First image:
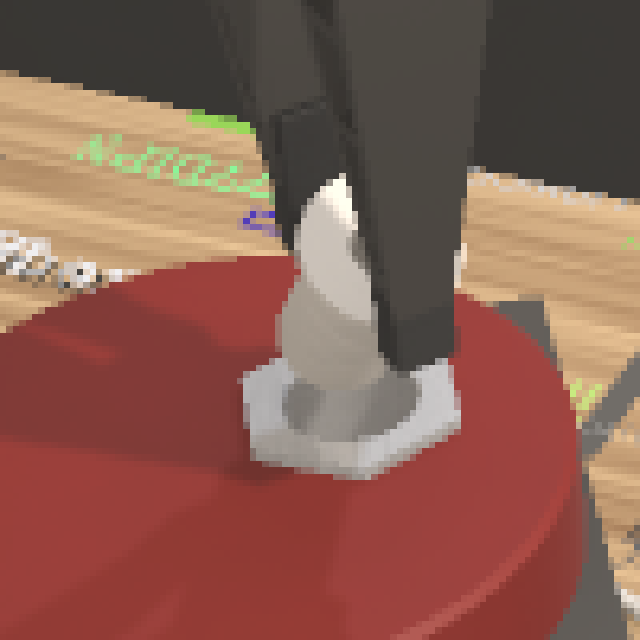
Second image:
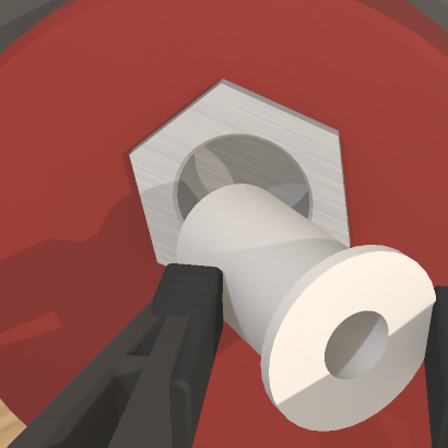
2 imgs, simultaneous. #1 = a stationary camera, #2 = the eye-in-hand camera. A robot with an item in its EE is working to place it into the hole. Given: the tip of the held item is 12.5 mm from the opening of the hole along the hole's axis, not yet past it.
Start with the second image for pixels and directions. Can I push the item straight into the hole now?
No. Swing the item's tail end 33° left and 13° to the far side, pivoting on its tip. Then push it straight in.

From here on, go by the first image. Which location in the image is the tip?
x=335, y=336

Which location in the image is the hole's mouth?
x=349, y=397

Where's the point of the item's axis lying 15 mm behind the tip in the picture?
x=355, y=298

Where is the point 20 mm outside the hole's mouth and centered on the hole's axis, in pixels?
x=336, y=296

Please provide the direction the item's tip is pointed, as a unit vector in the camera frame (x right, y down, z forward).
[-0.21, 0.44, 0.87]

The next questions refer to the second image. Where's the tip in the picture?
x=233, y=243

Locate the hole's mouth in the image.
x=243, y=202

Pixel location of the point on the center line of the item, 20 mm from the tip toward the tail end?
x=300, y=298

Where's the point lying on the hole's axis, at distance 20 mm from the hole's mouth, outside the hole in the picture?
x=226, y=260

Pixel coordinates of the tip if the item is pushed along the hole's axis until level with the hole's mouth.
x=243, y=208

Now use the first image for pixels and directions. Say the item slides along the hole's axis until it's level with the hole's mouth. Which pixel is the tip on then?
x=343, y=399

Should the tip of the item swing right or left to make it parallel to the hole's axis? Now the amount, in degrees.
15° right

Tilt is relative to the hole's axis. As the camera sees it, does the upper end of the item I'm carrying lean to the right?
Yes
